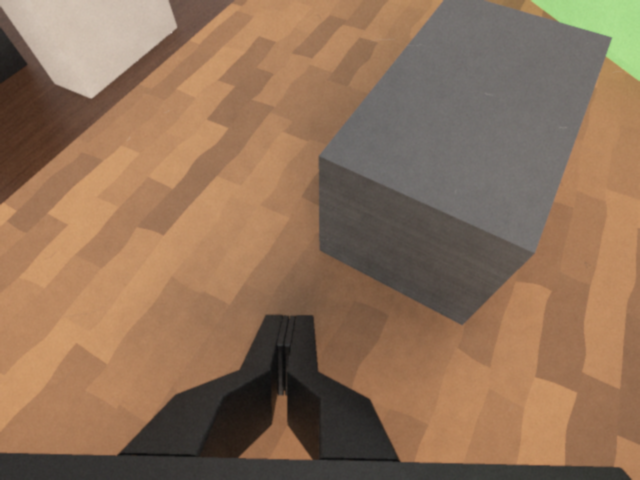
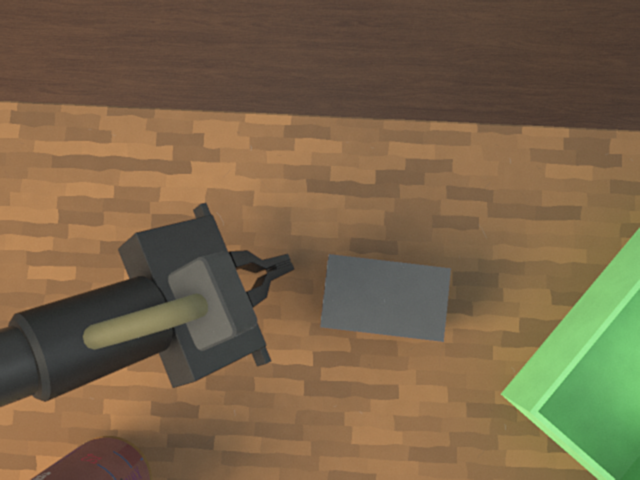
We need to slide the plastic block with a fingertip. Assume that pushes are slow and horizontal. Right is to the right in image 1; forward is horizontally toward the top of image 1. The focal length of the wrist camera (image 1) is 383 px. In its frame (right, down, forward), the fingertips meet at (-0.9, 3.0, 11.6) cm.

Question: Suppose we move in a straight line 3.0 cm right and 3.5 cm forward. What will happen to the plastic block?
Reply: It slides along with almost no turn.

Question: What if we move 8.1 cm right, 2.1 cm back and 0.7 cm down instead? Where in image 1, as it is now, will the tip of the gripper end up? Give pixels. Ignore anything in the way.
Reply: (570, 417)
